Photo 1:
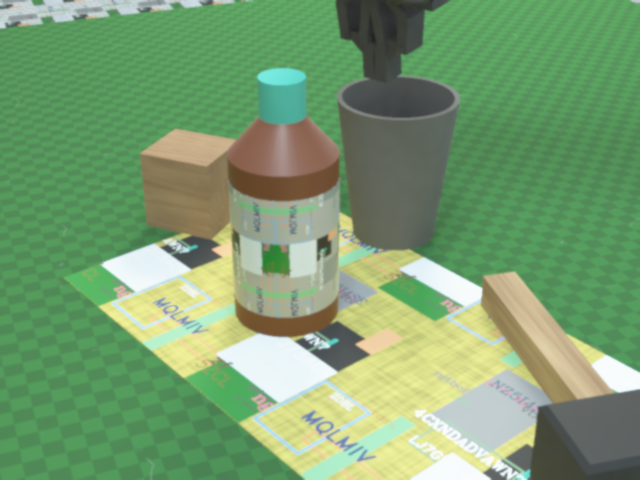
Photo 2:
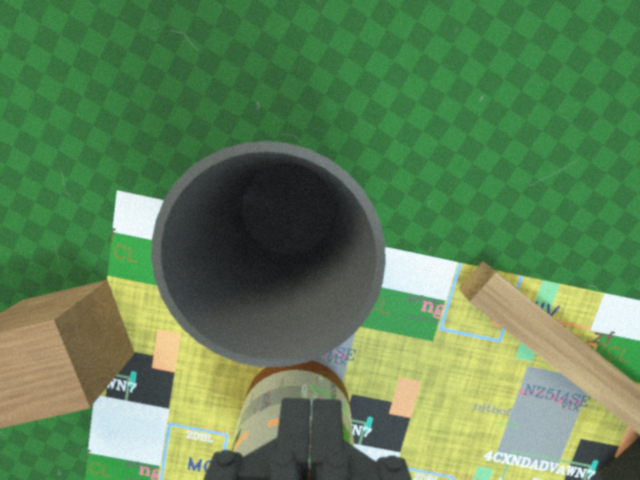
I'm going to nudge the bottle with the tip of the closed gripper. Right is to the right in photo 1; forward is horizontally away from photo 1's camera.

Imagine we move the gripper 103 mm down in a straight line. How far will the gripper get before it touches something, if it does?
About 33 mm
